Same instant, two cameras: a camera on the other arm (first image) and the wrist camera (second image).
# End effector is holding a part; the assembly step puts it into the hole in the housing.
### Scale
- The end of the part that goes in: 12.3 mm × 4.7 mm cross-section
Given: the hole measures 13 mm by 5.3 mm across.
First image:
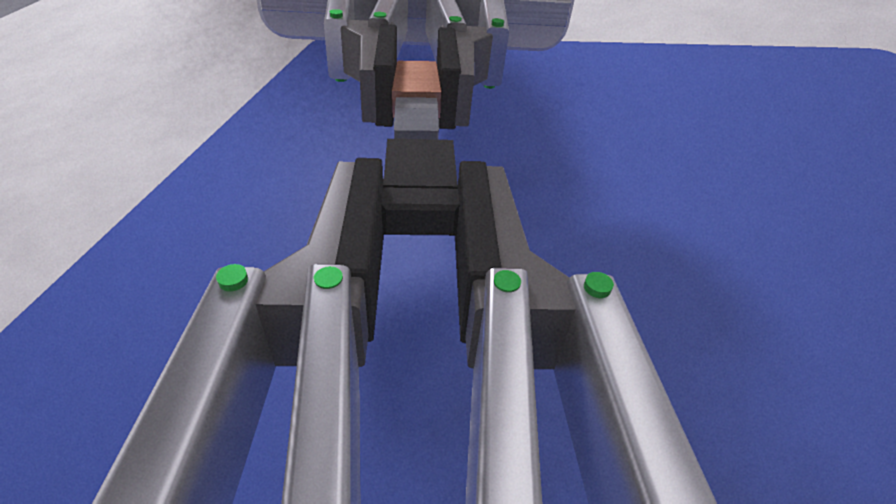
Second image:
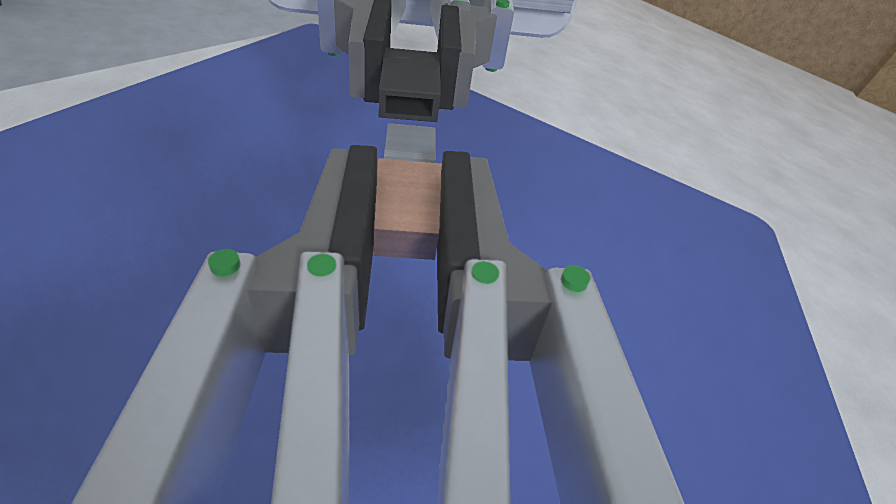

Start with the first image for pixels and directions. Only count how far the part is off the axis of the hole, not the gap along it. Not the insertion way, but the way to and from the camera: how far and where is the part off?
2 mm too far from the camera

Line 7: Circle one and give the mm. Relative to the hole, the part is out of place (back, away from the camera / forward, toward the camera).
Back, away from the camera, 2 mm

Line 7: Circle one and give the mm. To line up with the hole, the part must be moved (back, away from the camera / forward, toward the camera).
Forward, toward the camera, 2 mm

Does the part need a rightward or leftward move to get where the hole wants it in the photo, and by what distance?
Rightward, 1 mm
